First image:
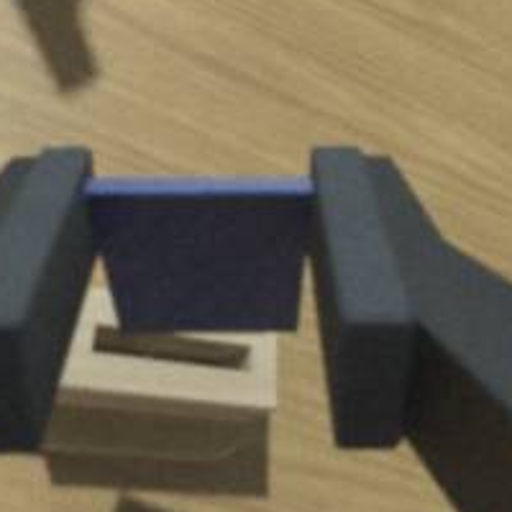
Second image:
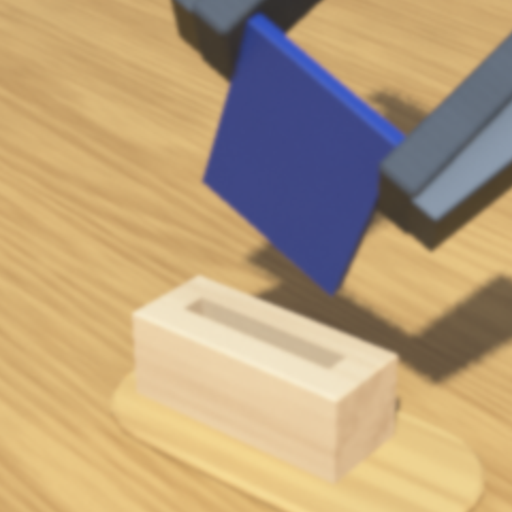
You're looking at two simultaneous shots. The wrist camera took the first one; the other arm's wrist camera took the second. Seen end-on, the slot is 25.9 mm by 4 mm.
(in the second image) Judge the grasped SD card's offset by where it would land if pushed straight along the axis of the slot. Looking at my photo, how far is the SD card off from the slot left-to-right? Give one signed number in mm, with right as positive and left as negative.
+1 mm

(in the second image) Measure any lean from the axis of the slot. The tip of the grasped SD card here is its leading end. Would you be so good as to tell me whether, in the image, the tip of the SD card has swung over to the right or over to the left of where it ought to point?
It has swung 12° over to the left.

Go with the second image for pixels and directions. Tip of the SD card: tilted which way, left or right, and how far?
12° to the left

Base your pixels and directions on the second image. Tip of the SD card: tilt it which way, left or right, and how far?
12° to the right

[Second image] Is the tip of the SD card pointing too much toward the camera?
No

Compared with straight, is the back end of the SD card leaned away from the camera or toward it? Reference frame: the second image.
Toward the camera

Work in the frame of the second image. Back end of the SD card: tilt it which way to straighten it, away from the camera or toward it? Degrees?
Away from the camera, 26°
